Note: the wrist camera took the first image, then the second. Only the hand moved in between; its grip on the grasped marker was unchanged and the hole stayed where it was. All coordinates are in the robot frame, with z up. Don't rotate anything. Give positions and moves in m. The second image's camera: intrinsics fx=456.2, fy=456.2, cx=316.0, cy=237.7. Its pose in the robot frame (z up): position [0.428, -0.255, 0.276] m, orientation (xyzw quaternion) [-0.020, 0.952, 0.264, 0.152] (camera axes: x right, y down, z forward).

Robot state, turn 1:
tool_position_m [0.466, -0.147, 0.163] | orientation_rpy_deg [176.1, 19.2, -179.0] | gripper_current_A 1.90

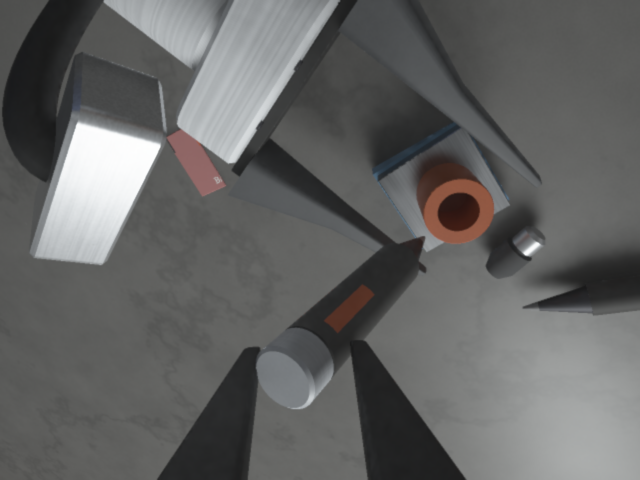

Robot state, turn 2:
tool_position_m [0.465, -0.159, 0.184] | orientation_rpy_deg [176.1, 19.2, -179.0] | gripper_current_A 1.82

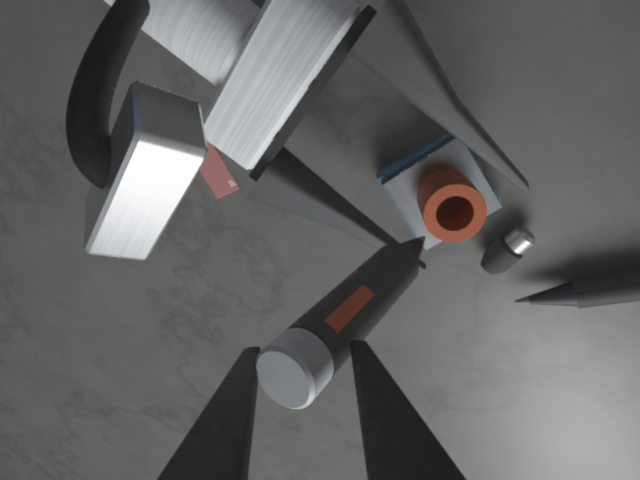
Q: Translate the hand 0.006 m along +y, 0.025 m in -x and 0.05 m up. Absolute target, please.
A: [0.440, -0.153, 0.234]
